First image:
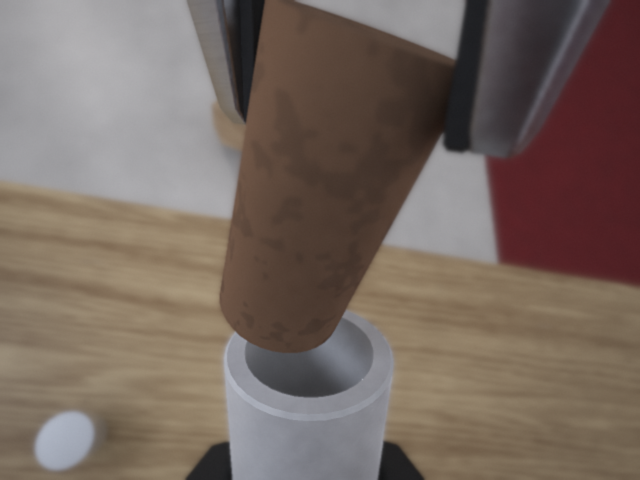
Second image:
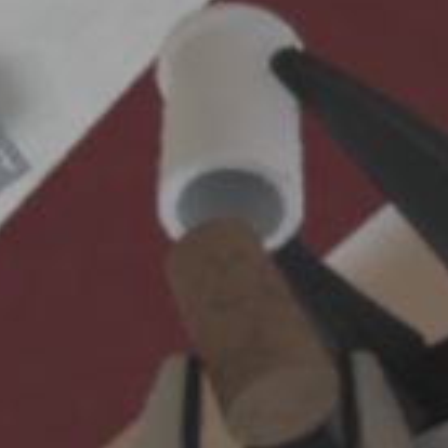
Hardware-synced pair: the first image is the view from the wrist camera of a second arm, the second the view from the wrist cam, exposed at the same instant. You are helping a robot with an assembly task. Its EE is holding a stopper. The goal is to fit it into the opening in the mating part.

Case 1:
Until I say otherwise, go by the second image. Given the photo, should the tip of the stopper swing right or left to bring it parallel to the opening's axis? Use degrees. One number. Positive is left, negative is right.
-19

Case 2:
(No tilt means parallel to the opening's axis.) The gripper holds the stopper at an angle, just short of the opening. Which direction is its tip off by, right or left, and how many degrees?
Left, 19 degrees

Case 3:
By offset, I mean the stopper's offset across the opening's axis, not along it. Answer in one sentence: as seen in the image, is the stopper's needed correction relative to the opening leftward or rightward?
Its needed correction is rightward.

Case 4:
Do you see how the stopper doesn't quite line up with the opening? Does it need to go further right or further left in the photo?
It needs to go further right.

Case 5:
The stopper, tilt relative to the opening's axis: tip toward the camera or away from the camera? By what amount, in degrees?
Away, 1°

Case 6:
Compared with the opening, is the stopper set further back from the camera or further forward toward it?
Further back

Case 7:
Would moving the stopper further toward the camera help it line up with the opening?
Yes
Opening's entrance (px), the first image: [309, 347]
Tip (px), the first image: [280, 301]
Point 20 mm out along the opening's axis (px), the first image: [315, 178]
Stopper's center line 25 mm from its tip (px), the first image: [362, 62]
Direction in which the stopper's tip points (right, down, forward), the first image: [-0.29, 0.79, 0.55]
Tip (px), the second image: [213, 255]
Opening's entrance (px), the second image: [230, 210]
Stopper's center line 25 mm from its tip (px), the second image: [278, 395]
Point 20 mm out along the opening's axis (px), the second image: [230, 322]
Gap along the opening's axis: 6.2 mm
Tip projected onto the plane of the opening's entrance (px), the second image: [213, 222]
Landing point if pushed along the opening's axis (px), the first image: [280, 347]

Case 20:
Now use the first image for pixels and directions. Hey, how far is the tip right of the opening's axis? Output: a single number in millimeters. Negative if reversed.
-3.3

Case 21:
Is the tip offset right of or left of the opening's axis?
Left
